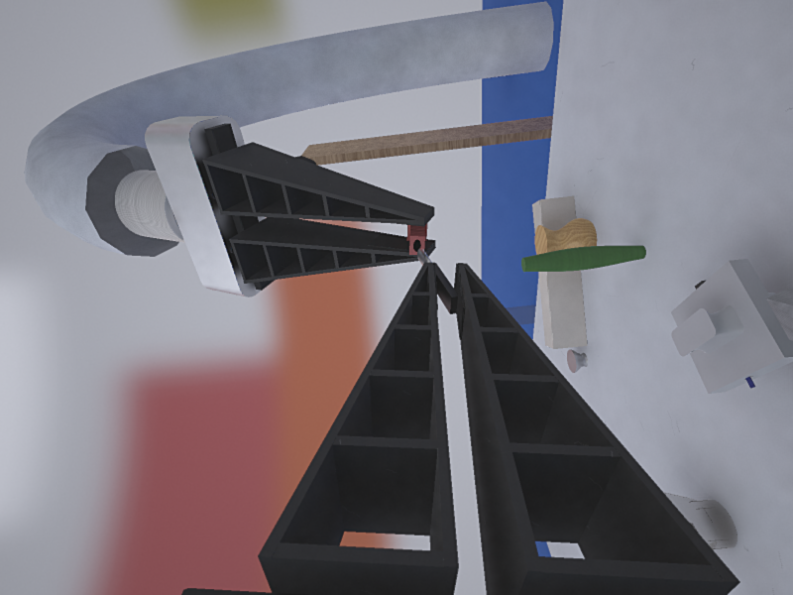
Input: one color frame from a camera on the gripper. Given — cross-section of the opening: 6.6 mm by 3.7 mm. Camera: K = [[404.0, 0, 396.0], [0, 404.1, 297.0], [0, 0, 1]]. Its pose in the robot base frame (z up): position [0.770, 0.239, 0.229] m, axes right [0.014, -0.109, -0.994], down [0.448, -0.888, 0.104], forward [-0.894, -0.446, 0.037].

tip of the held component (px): (420, 253)
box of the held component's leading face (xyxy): [416, 247, 424, 259]
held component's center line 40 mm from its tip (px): (454, 305)
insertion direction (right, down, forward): [0.05, -0.58, 0.81]
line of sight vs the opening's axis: 28°
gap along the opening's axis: 6 mm
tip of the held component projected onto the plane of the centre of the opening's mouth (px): (420, 247)
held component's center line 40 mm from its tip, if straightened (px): (420, 305)

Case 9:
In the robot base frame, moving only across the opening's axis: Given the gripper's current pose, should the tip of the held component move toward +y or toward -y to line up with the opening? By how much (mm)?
+y, 1 mm

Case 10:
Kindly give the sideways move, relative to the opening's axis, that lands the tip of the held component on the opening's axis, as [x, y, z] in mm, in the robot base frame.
[0.0, 1.1, 1.5]

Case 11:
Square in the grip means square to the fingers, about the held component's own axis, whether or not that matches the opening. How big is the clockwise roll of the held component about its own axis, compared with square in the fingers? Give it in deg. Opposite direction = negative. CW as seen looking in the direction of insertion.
0

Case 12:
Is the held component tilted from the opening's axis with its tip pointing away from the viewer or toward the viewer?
toward

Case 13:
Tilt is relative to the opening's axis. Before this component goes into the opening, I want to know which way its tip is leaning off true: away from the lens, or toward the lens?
Toward the lens

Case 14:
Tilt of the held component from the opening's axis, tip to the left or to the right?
left

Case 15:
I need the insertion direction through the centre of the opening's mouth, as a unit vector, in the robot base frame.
[-0.99, 0.15, -0.08]

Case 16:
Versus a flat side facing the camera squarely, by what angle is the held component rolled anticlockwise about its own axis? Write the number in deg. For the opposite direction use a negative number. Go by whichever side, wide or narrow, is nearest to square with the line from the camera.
-30

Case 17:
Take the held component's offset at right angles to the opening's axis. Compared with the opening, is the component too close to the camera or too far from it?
Too far

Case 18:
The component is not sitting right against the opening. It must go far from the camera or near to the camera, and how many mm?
Near to the camera, by 1 mm.

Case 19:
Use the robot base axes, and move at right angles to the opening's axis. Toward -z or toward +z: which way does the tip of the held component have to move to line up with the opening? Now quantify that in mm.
+z, 2 mm

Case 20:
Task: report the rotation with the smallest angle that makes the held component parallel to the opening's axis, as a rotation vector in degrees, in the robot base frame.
[-3, -19, 4]
